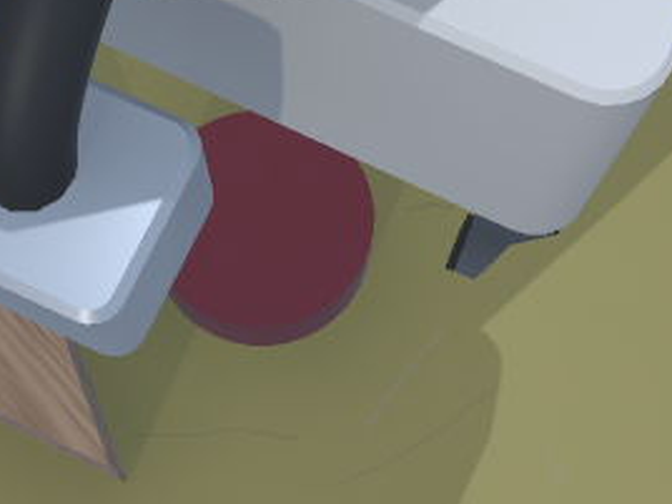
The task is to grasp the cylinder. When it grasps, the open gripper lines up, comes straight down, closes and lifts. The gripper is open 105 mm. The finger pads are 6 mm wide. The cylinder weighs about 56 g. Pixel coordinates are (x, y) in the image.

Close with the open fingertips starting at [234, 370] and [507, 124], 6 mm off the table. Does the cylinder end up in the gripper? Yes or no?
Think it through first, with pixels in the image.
Way in: clear.
The fingers overlap it by 15 mm from their tips.
They only catch its edge, so the first finger pushes it aside.
Answer: No
